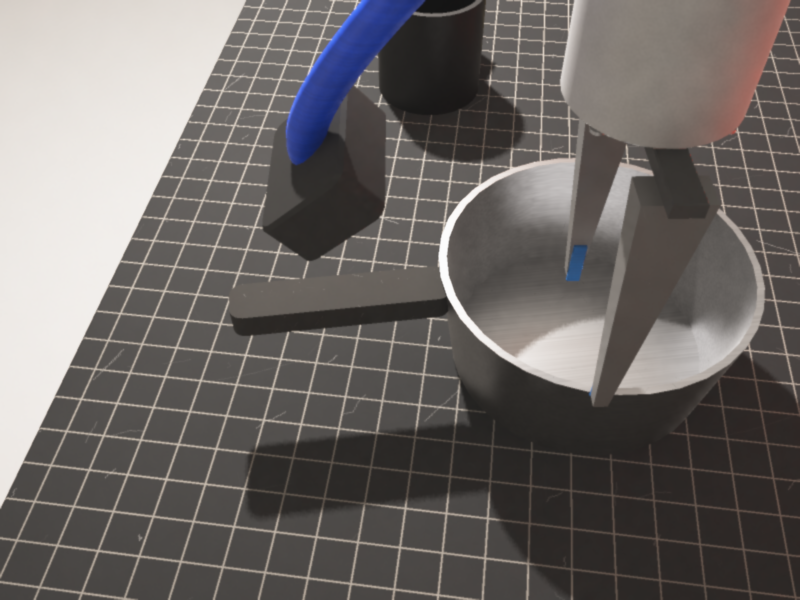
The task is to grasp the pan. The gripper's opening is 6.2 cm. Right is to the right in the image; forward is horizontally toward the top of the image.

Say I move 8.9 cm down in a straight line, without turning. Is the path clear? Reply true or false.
false
